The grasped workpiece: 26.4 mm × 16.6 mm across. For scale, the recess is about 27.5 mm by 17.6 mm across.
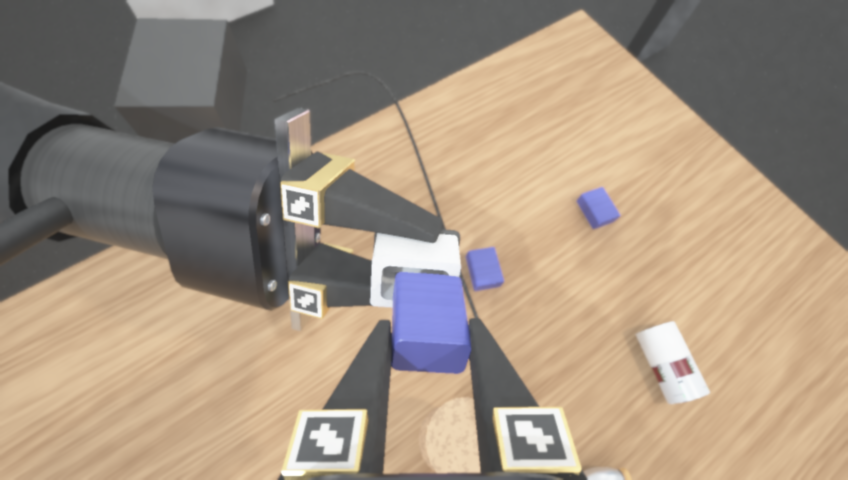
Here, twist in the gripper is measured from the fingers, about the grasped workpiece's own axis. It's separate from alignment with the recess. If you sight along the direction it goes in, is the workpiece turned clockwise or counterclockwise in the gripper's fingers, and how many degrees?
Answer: Clockwise, 10 degrees
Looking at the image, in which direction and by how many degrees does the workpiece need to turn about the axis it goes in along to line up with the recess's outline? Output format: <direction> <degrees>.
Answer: counterclockwise 2
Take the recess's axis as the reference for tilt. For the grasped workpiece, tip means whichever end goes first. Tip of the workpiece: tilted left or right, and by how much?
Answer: Left by 3°
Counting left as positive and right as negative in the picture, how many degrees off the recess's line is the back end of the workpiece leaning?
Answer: -3°
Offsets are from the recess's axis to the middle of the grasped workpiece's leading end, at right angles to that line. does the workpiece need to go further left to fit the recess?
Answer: yes
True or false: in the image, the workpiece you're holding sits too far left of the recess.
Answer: False
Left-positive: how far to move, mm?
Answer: 5.0 mm
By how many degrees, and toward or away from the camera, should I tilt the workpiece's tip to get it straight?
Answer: 5 degrees, away from the camera.
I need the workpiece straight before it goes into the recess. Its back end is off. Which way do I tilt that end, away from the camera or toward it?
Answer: Toward the camera.
